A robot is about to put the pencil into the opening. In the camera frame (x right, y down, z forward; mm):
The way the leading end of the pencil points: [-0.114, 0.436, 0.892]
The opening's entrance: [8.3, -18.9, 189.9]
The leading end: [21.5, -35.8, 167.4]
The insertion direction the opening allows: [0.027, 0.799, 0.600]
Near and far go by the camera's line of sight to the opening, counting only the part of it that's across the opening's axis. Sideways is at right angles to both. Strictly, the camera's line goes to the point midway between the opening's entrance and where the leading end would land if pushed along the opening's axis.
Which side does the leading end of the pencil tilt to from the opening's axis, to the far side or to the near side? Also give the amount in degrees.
26 degrees to the far side

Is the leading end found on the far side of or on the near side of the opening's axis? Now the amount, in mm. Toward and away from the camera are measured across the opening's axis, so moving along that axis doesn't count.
6.7 mm to the near side

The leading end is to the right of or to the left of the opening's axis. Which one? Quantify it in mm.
14.5 mm right

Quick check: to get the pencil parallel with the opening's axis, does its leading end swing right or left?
right
